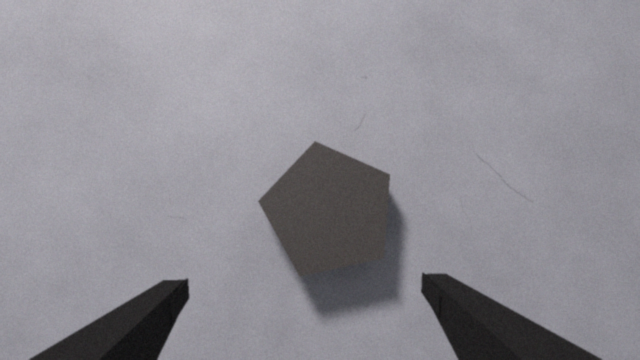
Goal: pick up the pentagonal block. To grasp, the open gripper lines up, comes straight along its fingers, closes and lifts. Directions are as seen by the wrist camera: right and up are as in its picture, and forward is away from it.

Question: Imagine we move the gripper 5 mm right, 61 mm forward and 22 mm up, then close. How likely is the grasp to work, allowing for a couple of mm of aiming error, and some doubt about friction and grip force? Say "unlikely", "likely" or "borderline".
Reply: likely

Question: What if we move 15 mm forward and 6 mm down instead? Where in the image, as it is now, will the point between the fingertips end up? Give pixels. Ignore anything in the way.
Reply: (308, 290)

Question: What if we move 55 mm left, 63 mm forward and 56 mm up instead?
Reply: (199, 136)

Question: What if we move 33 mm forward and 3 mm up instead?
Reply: (309, 254)

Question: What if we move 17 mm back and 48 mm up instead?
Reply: (304, 131)
